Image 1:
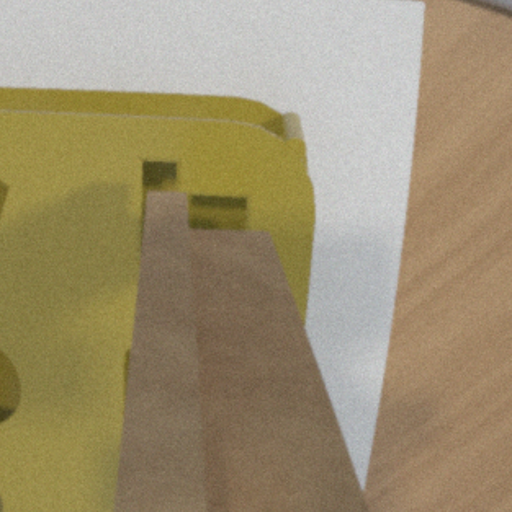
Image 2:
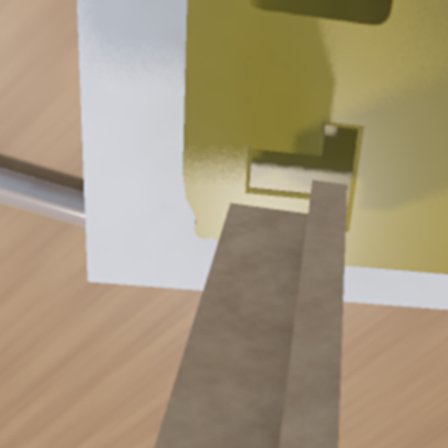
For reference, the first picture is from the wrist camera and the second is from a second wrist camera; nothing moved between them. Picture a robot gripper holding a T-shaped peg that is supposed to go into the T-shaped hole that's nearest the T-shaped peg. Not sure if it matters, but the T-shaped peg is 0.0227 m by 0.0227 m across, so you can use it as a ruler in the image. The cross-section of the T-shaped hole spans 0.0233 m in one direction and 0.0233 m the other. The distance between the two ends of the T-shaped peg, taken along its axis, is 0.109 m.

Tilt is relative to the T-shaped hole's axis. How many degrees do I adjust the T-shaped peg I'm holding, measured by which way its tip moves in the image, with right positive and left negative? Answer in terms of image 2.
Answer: -6°
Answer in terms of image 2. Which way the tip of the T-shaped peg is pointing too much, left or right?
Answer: It points too much to the right.
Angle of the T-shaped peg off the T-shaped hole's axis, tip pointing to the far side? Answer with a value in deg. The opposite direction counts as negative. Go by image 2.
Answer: 0
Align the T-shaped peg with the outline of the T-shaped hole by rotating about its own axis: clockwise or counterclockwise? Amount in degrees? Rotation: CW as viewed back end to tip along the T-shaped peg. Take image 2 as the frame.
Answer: 0 degrees
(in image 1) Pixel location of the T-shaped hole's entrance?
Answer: (193, 215)
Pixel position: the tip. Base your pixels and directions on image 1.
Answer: (207, 250)
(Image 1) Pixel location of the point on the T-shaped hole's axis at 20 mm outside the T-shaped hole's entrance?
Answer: (184, 246)
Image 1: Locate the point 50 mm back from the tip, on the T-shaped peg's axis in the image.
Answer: (222, 371)
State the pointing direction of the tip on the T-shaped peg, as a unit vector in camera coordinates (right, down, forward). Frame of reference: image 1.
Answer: [0.04, -0.26, 0.97]
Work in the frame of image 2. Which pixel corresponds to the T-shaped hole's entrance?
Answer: (302, 175)
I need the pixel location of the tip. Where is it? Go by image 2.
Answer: (285, 228)
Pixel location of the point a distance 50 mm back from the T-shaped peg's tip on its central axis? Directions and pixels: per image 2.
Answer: (263, 358)
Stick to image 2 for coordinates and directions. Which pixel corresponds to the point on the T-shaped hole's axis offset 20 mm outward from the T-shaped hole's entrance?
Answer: (307, 208)
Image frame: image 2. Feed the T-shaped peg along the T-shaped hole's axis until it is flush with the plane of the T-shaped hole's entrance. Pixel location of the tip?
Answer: (280, 182)
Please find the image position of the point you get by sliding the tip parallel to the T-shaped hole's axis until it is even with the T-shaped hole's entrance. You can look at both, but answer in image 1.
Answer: (215, 207)
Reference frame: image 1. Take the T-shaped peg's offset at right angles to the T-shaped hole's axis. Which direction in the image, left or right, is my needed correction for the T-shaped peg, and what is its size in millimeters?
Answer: Left, 4.4 mm
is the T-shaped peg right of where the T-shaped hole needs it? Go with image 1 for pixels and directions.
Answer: yes
